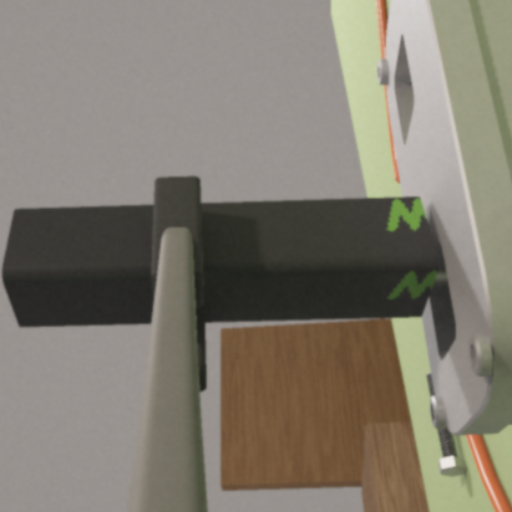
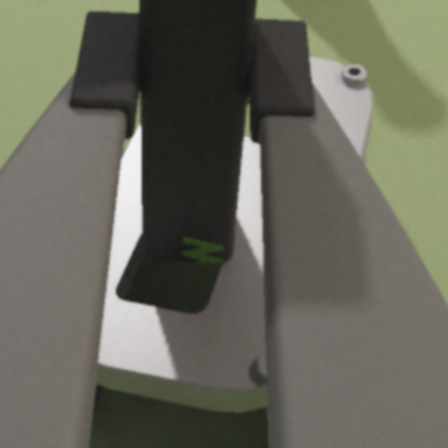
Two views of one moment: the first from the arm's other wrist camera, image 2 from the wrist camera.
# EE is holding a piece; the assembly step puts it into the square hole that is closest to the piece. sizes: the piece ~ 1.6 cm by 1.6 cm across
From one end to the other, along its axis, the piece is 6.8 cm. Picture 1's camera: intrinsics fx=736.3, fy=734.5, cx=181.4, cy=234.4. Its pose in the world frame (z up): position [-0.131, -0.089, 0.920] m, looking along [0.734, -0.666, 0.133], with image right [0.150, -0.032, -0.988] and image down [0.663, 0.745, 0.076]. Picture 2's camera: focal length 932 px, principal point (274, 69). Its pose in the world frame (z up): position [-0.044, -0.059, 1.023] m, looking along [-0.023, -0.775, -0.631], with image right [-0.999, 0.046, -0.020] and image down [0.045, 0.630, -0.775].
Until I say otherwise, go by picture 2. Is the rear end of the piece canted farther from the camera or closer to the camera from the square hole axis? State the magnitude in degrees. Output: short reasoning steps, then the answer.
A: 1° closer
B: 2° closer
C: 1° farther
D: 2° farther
If it were straight, the piece would be seen about 42° from end-on
It's seen about 40° from end-on
Its rear end leans 42 - 40 = 2° closer to the camera, so its leading end points farther from the camera
So: B

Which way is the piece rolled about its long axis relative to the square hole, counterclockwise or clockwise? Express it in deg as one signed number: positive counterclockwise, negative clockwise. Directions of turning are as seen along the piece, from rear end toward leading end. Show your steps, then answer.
Across its leading end, its midline runs from (143, 224) to (233, 226)
Matched to the square hole, that would run from (146, 215) to (232, 236)
So it's rolled about 16° counterclockwise
So: 16

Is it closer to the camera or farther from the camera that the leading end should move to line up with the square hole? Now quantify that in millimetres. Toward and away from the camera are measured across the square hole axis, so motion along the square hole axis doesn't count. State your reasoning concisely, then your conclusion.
Picture 2: leading end at (188, 225), square hole at (172, 269)
Picture 1: leading end at (419, 257), square hole at (440, 302)
Let g be the gap along the axis, d the offset away from picture 2's camera, and s the offset to the right in picture 2
s ≈ 3.8 mm
In picture 2 it looks 7.0 mm out along the axis: 0.63 g + 0.77 d - 0.01 s = 7.0
In picture 1 it looks 2.6 mm out along the axis: 0.98 g + 0.13 d - 0.14 s = 2.6
Solving: g = 2.2 mm, d = 7.3 mm
So: 7.3 mm closer

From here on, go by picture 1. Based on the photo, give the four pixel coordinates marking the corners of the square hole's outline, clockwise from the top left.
(440, 236), (458, 335), (440, 364), (425, 275)

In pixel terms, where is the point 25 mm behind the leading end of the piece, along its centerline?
(270, 261)

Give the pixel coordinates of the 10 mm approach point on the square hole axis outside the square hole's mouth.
(378, 306)

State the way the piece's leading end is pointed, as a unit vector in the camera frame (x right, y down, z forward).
[1.00, -0.03, -0.03]

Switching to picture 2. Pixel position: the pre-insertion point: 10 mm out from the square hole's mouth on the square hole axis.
(166, 230)

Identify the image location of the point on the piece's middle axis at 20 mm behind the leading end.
(192, 146)

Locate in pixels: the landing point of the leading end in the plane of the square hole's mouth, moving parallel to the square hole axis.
(189, 234)

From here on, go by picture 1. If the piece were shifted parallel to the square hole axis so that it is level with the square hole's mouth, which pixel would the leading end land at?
(432, 256)

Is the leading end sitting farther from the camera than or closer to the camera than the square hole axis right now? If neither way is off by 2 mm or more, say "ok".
farther

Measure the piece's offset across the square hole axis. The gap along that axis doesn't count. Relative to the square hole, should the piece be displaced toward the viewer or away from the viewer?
Toward the viewer
